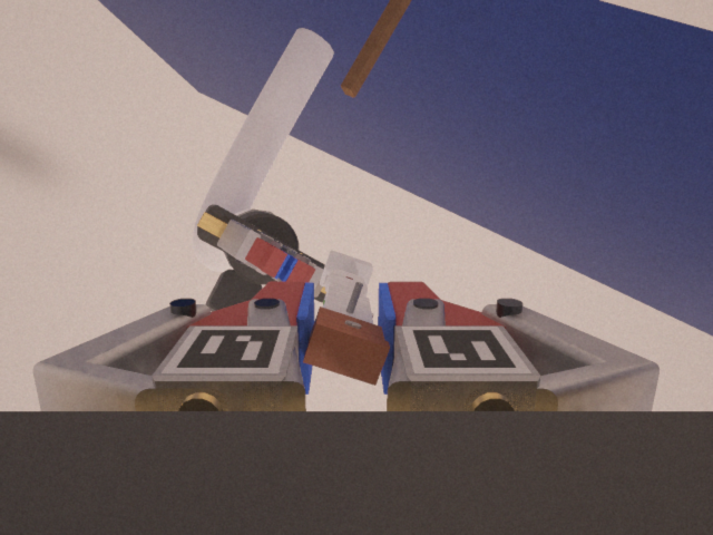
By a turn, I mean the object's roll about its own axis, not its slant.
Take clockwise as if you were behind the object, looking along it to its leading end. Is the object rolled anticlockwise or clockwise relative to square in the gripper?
Clockwise
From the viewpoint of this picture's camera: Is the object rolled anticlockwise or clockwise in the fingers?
Clockwise
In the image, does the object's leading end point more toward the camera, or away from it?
Away
